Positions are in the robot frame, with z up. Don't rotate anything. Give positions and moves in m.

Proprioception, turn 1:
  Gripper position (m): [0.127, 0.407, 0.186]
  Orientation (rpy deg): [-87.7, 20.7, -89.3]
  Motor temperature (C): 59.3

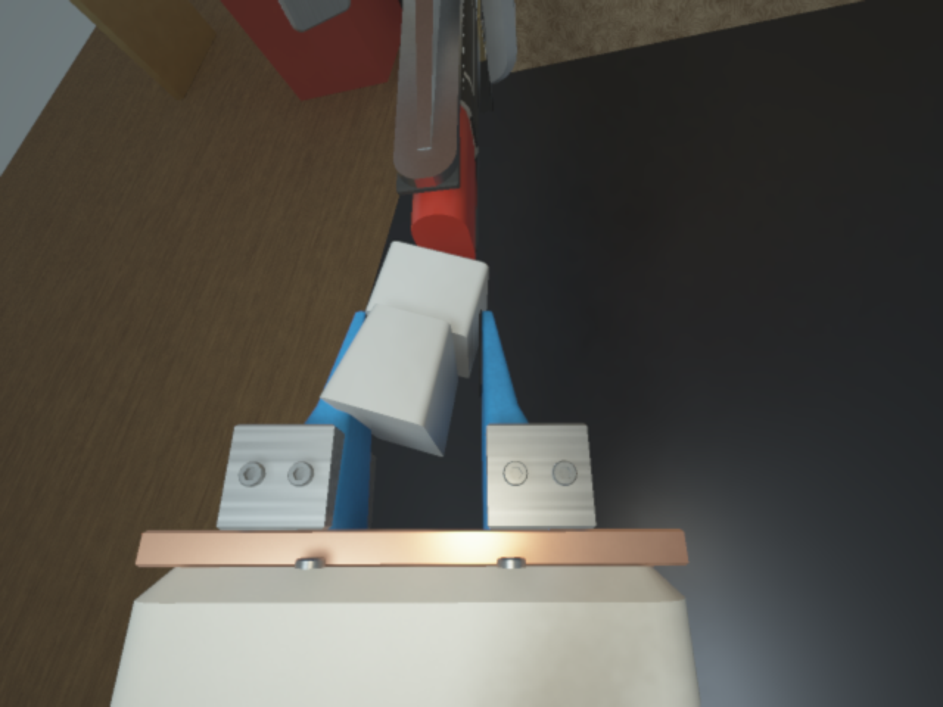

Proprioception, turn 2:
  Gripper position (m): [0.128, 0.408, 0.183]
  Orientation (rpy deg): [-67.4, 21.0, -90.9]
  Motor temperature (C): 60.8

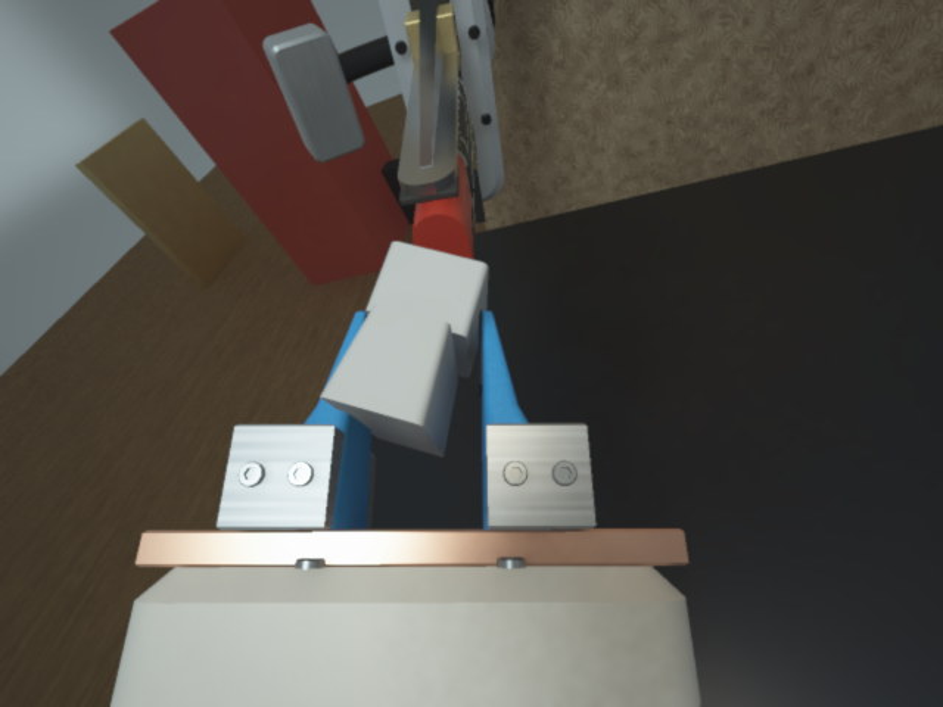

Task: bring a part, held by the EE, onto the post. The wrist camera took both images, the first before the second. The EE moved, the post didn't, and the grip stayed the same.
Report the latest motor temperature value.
60.8 C
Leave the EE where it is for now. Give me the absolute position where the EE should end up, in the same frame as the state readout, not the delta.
[0.128, 0.408, 0.183]
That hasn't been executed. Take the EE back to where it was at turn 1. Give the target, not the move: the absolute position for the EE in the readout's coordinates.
[0.127, 0.407, 0.186]
